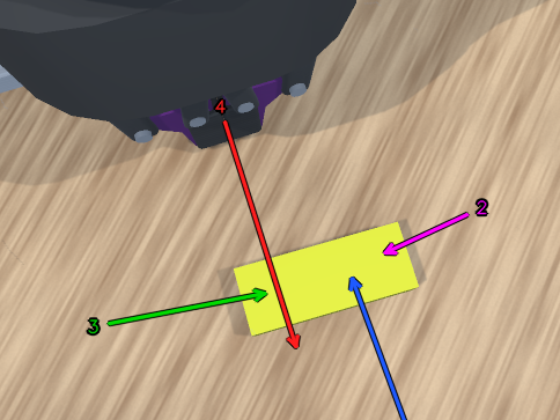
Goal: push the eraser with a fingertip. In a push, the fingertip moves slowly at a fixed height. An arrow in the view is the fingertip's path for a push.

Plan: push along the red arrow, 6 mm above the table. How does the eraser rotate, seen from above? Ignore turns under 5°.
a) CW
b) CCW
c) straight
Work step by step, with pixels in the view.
The push goes from (225, 122) to (295, 346).
In the view, it goes mostly down.
The center of mass is at (325, 279).
The push's line passes left of the center of mass.
Pushing down, left of the center of mass, turns it counterclockwise.
Answer: b
